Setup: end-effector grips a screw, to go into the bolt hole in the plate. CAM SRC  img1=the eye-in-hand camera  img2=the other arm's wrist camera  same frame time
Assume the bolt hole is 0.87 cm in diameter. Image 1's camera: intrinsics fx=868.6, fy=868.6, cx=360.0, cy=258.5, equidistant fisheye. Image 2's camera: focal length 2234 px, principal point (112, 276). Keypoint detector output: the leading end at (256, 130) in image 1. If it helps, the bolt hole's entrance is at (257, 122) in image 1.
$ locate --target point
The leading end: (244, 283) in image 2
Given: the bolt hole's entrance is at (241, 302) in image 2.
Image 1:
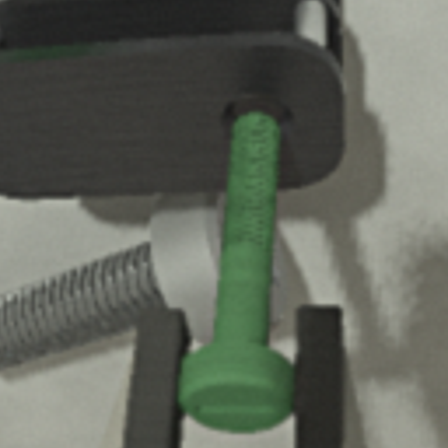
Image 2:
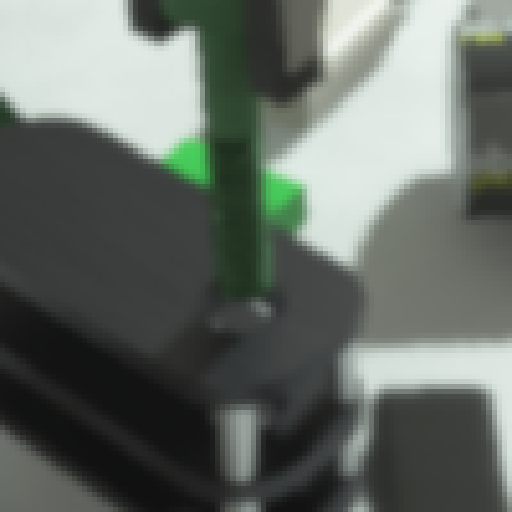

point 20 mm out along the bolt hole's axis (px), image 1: (251, 207)
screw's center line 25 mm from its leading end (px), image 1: (247, 246)
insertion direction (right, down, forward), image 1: [-0.04, -0.76, 0.65]
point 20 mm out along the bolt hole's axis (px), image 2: (236, 187)
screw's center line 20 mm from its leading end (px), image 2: (235, 168)
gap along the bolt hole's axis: 2.9 mm
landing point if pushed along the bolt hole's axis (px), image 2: (244, 299)
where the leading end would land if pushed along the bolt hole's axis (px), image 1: (257, 119)
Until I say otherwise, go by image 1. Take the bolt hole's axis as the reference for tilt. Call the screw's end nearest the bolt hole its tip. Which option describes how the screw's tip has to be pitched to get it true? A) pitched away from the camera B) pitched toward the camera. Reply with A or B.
A
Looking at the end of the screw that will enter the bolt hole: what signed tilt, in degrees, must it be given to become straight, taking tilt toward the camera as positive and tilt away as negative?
-2°
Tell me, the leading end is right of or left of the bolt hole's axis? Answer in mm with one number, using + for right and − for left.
-0.1
